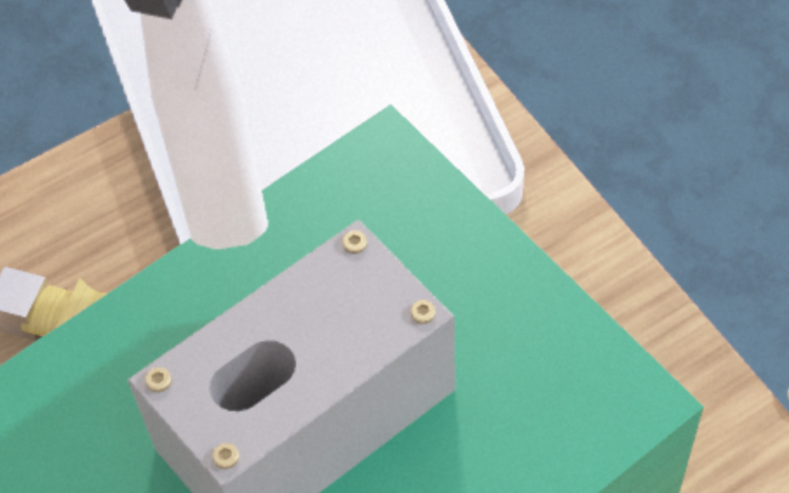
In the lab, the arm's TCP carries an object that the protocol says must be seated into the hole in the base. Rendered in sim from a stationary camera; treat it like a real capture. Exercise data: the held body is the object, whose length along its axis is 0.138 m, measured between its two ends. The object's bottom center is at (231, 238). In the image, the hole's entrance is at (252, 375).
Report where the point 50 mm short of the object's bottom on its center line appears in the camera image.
(194, 85)
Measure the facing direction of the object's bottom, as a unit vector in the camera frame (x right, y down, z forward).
[-0.03, 0.45, 0.89]
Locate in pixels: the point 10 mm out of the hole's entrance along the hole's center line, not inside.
(247, 355)
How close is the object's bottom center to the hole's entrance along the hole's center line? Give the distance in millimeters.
67 mm
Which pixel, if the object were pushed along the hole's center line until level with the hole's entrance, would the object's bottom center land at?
(267, 389)
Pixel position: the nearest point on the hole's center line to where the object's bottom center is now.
(214, 223)
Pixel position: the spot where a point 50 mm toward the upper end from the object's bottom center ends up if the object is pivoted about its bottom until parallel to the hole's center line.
(194, 85)
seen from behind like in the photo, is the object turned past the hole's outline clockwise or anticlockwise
clockwise
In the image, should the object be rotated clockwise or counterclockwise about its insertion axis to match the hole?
counterclockwise
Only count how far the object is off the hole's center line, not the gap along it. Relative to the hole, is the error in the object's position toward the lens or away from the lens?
Toward the lens
